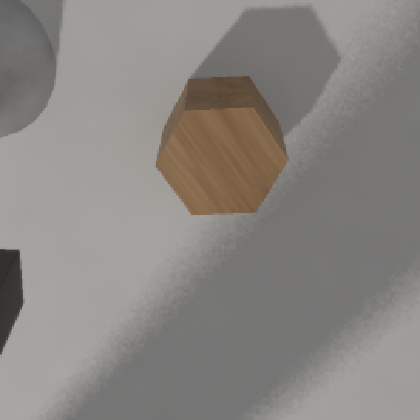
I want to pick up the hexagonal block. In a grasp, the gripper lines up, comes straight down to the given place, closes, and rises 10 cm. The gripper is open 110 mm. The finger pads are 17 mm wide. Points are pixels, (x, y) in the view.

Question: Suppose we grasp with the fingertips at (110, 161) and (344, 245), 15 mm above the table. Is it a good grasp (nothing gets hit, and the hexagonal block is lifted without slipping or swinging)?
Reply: No.
